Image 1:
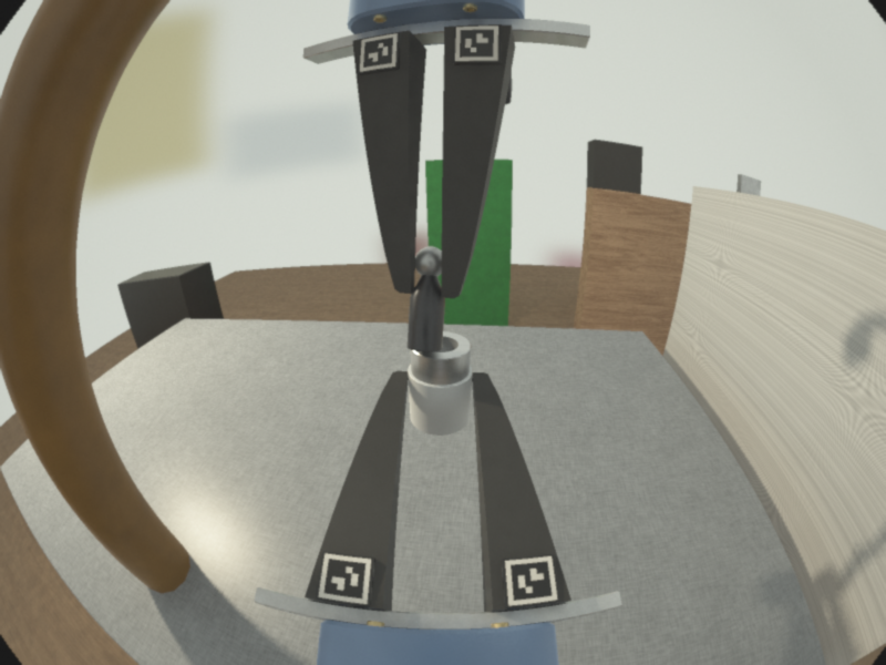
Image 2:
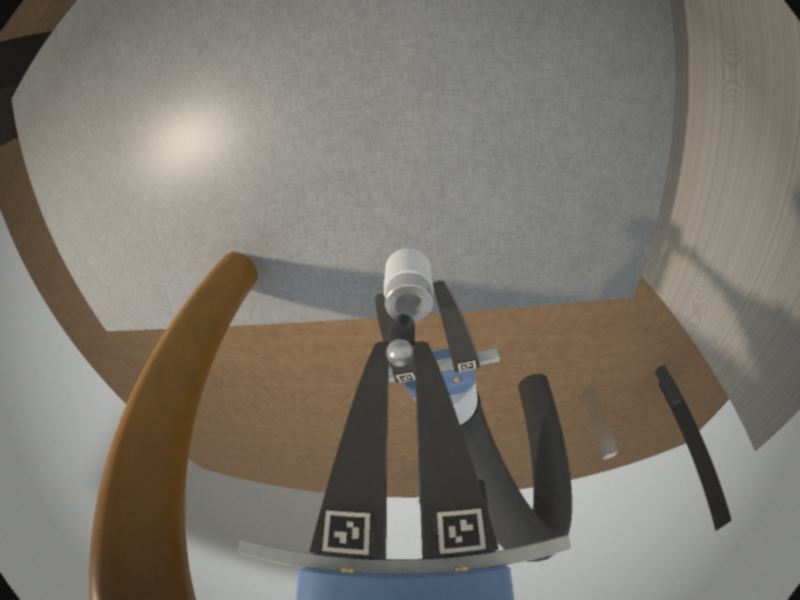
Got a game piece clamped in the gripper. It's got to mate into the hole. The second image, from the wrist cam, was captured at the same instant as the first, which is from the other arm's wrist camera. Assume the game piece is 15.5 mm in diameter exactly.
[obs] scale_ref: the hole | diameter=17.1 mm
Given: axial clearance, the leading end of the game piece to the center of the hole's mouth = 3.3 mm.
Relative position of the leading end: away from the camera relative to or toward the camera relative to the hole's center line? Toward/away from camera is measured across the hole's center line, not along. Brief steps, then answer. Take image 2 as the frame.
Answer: Image 2: leading end at [402, 325], hole at [409, 305]
Image 1: leading end at [424, 349], hole at [440, 343]
Let g be the gap along the axis, d the offset away from image 2's camera, and s the offset to the right in image 2
s ≈ -4.0 mm
In image 2 it looks 12.7 mm out along the axis: 0.61 g + 0.79 d + 0.01 s = 12.7
In image 1 it looks -2.5 mm out along the axis: 0.89 g - 0.44 d - 0.11 s = -2.5
Solving: g = 3.4 mm, d = 13.5 mm
Answer: away
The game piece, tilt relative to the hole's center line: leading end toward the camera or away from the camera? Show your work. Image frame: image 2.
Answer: If it were straight, the game piece would be seen about 42° from end-on
It's seen about 21° from end-on
Its tail end leans 42 - 21 = 21° toward the camera, so its leading end points away from the camera
Answer: away
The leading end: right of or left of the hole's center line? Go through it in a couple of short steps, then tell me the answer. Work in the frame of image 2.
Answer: Leading end at [402, 325], hole at [409, 305]
Gap along the axis ≈ 3.3 mm
Pushed straight in, it lands at [402, 321]
Its miss has a component of 6.4 px left
Scale that way ≈ 1.61 px/mm
Offset = 6.4 / 1.61 = 4.0 mm
Answer: left
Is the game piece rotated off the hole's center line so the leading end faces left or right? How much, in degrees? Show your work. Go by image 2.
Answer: Leading end at [402, 325]
30 mm back along its center line: [400, 345]
If it were straight, that would be at [402, 361]
The difference has a component of 1.8 px left
At about 1.84 px/mm, that's 1.8 / 1.84 = 1.0 mm
Its tail end leans asin(1.0 / 30) = 2° that way, so its leading end points right
Answer: right, 2°
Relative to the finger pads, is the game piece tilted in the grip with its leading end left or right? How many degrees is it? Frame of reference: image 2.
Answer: right, 3°
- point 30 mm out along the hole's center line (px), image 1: [441, 283]
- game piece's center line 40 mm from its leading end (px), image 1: [430, 258]
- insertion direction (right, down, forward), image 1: [-0.02, 0.90, 0.43]
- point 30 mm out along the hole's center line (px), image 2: [409, 339]
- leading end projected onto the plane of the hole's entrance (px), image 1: [424, 356]
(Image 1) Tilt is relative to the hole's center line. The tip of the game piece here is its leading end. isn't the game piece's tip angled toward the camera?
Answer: yes
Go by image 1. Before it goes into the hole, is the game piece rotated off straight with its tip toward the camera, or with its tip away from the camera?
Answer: It's rotated with its tip toward the camera.
